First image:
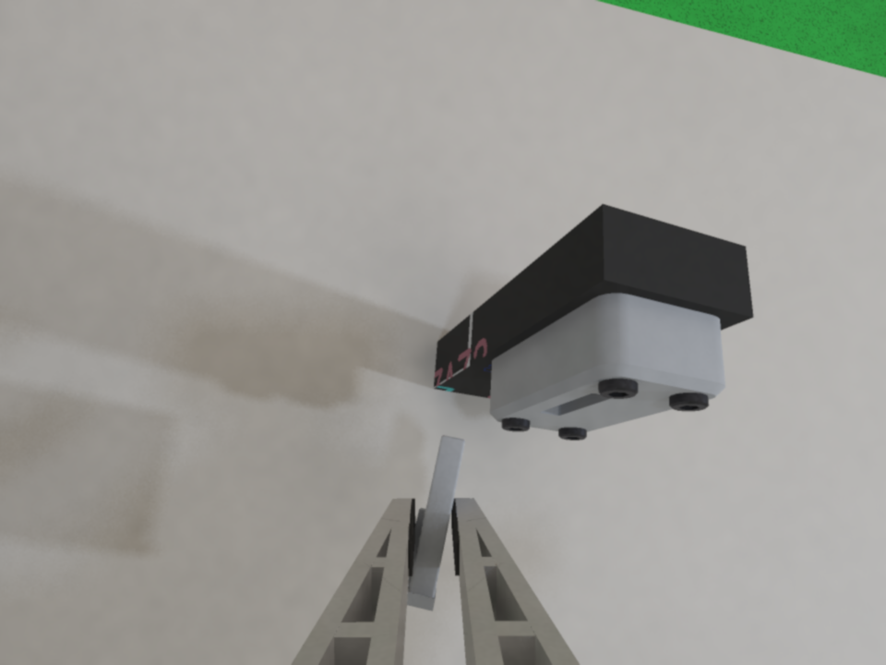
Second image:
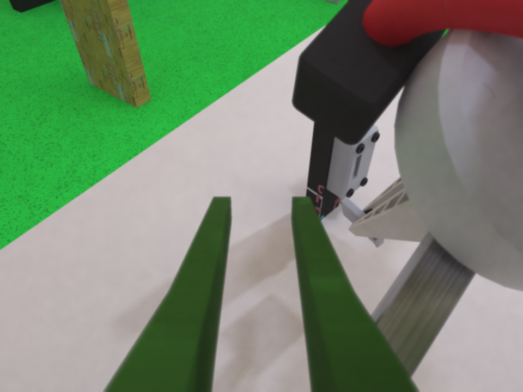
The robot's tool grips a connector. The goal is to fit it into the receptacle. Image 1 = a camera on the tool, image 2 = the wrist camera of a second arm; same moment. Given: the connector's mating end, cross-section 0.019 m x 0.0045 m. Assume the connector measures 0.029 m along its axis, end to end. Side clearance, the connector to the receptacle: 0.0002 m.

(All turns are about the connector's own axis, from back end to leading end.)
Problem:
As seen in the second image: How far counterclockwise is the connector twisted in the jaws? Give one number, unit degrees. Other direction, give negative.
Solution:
1
